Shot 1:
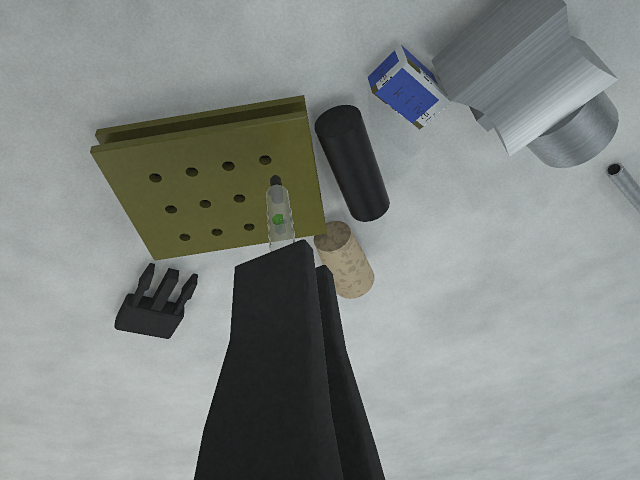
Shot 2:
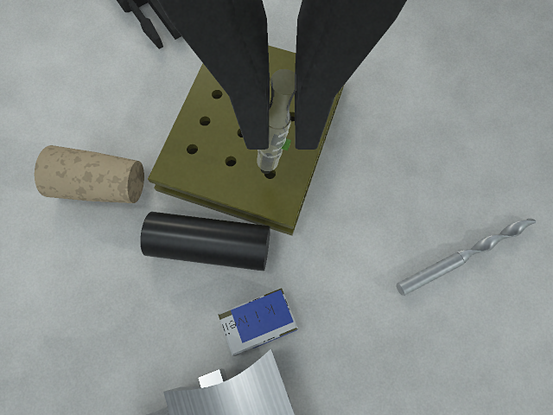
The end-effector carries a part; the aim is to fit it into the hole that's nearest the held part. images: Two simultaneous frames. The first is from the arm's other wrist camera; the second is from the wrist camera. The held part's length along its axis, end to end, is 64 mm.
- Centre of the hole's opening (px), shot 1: (265, 160)
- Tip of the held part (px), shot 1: (275, 177)
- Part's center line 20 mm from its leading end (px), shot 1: (279, 212)
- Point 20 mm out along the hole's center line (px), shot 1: (266, 197)
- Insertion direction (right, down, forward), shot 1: [-0.10, -0.75, 0.66]
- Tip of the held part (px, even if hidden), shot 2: (265, 170)
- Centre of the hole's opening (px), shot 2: (270, 173)
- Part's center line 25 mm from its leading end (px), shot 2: (271, 144)
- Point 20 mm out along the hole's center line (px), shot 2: (268, 151)
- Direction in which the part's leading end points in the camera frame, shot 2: [-0.10, 0.25, 0.96]
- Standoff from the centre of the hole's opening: 10 mm
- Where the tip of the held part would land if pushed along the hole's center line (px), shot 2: (266, 180)
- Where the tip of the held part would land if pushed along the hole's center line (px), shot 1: (274, 159)

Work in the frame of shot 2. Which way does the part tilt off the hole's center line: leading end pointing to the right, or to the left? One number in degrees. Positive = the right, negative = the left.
-6

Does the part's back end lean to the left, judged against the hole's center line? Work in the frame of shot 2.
No

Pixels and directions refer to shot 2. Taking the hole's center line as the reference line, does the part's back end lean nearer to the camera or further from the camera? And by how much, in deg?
5 degrees nearer

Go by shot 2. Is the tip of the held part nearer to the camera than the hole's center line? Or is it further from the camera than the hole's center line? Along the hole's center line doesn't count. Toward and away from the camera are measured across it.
Nearer
